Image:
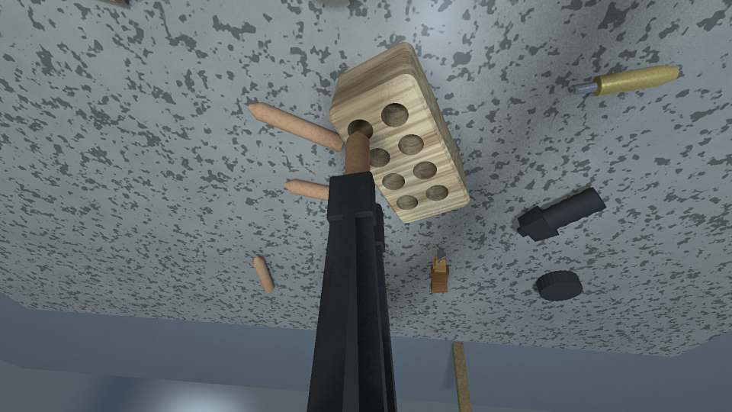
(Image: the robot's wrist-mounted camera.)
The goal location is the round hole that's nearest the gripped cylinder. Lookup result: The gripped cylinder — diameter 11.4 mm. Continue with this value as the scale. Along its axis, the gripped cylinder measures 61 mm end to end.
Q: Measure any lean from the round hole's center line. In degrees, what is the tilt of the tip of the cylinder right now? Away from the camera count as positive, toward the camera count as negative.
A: -5.4°
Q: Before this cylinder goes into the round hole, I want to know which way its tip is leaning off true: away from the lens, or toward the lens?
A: Toward the lens
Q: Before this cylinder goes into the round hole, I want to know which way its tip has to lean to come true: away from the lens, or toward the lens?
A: Away from the lens
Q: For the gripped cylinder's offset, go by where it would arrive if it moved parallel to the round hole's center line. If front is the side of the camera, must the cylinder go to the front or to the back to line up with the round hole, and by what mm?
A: To the back, 1.1 mm.
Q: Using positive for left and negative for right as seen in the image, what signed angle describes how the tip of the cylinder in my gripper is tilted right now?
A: 5.2°
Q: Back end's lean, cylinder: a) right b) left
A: a
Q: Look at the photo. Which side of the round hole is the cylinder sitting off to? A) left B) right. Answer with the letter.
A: A
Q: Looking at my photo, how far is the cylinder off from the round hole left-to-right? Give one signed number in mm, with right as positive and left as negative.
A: -1.0 mm
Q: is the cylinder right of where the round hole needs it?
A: no
